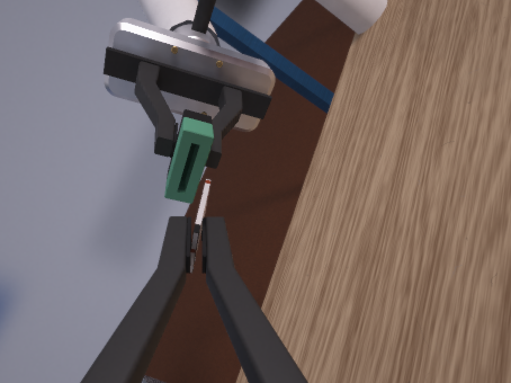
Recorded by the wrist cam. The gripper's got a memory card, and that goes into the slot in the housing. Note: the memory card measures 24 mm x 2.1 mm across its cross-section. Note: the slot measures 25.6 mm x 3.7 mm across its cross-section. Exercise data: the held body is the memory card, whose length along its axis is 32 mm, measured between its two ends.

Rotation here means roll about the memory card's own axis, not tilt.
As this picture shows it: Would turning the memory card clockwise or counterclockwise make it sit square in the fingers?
Counterclockwise
